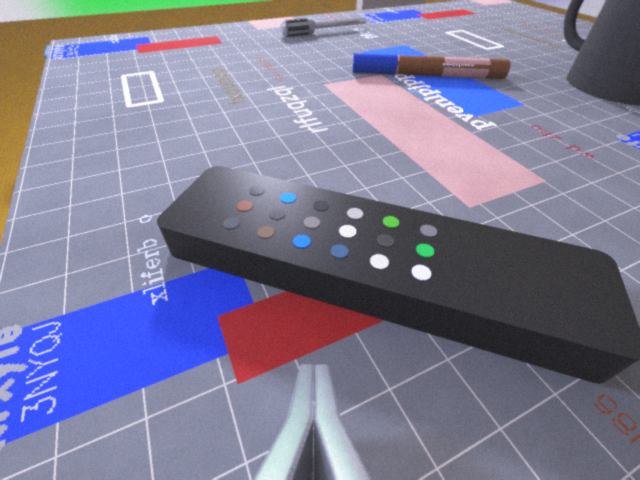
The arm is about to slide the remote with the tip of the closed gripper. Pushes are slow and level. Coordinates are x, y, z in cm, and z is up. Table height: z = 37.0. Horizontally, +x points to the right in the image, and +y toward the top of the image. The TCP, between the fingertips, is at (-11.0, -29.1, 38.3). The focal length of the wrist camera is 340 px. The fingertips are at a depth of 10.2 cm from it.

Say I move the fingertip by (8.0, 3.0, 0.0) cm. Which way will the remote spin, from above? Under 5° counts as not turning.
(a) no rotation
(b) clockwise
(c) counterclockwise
c
